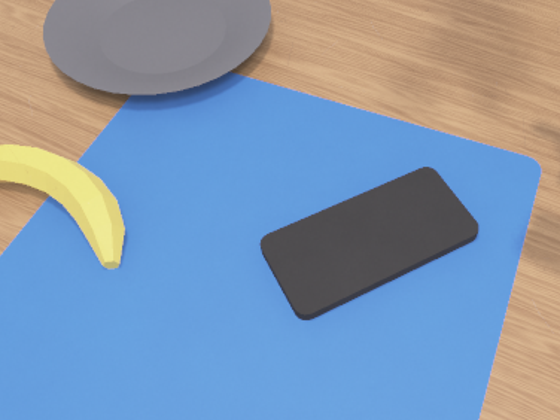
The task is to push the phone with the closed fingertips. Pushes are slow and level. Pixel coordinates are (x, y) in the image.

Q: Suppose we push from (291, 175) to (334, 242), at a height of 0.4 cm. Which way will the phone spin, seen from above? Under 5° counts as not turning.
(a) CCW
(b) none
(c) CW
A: a
